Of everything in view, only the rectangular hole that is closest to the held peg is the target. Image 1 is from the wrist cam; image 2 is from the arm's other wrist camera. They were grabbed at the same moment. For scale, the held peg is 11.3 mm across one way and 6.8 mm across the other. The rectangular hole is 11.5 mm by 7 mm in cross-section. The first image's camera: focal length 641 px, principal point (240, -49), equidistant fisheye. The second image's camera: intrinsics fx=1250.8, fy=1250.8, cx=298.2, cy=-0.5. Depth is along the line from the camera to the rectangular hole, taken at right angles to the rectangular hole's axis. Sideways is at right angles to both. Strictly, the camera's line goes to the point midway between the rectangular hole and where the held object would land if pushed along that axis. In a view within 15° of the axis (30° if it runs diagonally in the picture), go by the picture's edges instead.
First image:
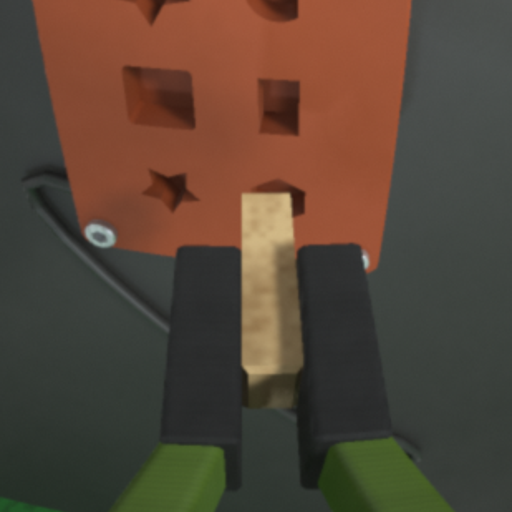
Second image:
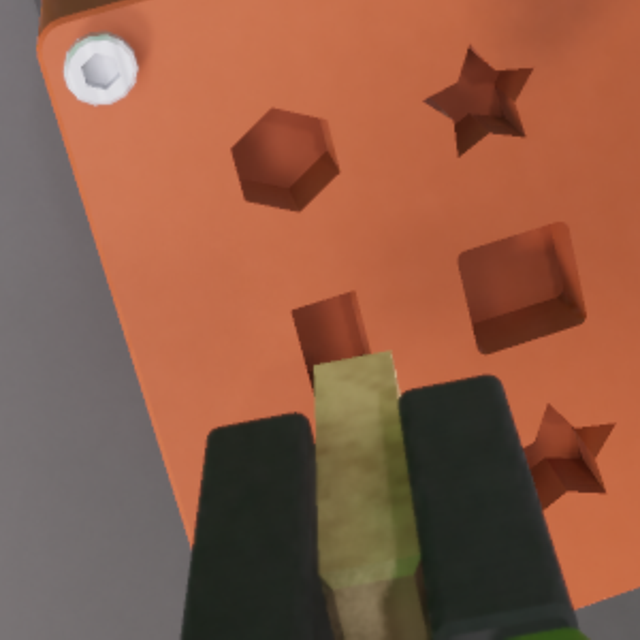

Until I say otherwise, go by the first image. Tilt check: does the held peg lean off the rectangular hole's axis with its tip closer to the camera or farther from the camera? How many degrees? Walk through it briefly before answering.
If it were straight, the held peg would be seen about 45° from end-on
It's seen about 48° from end-on
Its tail end leans 48 - 45 = 3° farther from the camera, so its tip points closer to the camera
So: Closer, 3°
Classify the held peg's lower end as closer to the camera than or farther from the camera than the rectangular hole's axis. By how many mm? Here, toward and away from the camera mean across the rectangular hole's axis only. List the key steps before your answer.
The first image: tip at (264, 215), rectangular hole at (278, 108)
The second image: tip at (364, 411), rectangular hole at (335, 348)
Let g be the gap along the axis, d the offset away from the first image's camera, and s the offset to the right in the first image
s ≈ 1.2 mm
In the first image it looks 16.3 mm out along the axis: 0.59 g + 0.81 d - 0.01 s = 16.3
In the second image it looks 5.9 mm out along the axis: 0.51 g - 0.83 d - 0.23 s = 5.9
Solving: g = 20.5 mm, d = 5.2 mm
So: Farther, 5.2 mm
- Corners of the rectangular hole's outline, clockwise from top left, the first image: (257, 78), (299, 80), (298, 136), (258, 133)
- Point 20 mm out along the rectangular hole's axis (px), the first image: (262, 186)
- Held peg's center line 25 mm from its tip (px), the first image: (270, 362)
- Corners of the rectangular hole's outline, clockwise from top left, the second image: (290, 310), (355, 290), (379, 385), (316, 405)
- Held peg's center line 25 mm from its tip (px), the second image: (383, 603)
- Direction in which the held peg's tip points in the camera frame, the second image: [0.00, -0.20, 0.98]
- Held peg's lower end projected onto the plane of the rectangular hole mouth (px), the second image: (320, 305)
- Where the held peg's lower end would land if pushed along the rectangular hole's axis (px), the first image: (280, 132)
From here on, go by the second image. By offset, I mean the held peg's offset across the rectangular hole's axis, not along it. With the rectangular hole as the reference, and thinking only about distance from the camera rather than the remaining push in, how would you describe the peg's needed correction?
Further from the camera
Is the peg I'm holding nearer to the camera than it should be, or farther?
It's nearer than it should be.
